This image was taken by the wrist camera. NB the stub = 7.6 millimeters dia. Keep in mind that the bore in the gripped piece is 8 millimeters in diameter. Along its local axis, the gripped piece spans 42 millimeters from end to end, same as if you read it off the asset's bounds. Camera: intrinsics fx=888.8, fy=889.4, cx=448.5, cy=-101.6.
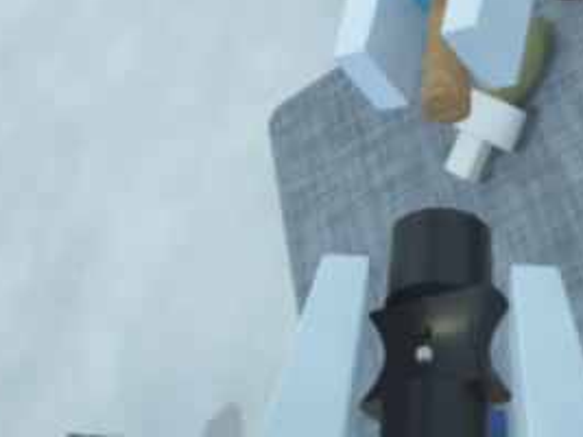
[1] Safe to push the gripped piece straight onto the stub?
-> Yes. It's lined up and straight, so push it straight on.
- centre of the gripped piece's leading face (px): (441, 235)
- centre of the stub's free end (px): (446, 109)
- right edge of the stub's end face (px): (471, 110)
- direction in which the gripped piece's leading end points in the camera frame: [0.03, -0.62, 0.79]
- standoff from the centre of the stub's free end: 21.0 mm
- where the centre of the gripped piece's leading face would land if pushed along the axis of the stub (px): (446, 109)
